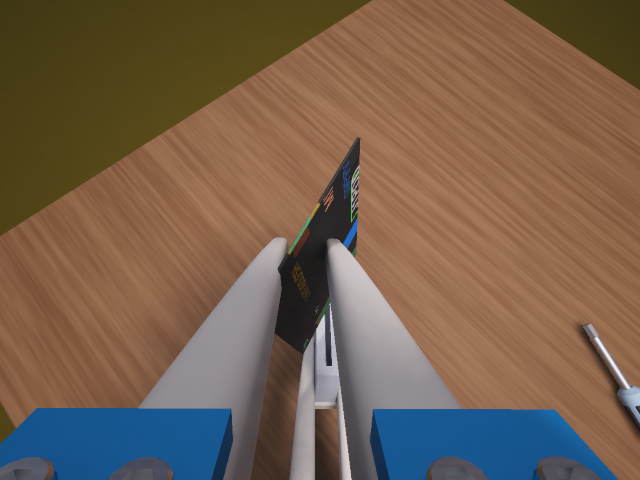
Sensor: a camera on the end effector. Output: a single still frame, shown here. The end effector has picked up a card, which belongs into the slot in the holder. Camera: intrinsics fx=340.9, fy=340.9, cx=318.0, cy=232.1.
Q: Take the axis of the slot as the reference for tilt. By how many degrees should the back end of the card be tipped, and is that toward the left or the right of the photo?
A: 5°, toward the right.
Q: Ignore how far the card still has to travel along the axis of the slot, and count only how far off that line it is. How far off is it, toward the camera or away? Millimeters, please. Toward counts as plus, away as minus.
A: +3.9 mm
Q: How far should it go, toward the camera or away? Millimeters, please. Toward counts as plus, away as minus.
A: -3.9 mm
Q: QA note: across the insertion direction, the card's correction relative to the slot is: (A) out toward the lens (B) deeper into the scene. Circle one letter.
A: B
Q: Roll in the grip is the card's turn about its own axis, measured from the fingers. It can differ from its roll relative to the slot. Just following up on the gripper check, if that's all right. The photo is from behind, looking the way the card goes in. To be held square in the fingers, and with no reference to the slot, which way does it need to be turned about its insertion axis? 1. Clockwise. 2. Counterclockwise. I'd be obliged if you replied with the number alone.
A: 2
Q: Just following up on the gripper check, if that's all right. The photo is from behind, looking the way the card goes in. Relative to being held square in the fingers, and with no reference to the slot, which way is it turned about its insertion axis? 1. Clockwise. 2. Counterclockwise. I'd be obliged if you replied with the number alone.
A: 1
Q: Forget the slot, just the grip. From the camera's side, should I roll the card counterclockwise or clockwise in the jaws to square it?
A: counterclockwise
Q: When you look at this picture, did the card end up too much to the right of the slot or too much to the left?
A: right
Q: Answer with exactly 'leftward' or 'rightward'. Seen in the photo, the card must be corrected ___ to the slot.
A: leftward
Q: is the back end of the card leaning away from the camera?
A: no
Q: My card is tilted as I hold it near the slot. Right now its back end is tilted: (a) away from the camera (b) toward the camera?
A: b
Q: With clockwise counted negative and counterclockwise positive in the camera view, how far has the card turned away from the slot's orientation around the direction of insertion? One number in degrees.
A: -30°
